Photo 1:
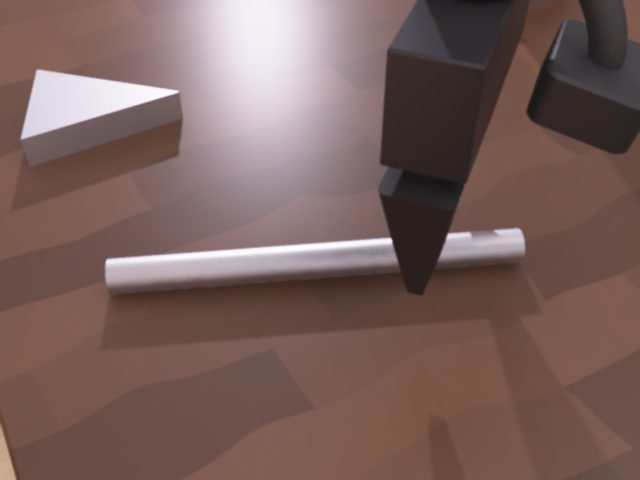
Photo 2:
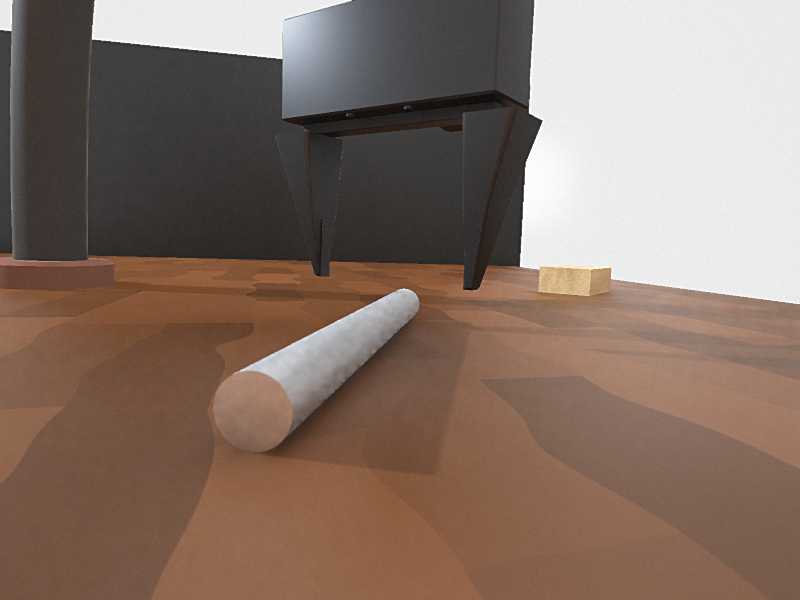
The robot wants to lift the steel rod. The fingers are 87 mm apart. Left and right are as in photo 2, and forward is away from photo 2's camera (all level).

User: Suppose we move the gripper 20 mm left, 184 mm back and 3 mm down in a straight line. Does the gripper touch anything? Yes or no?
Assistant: No
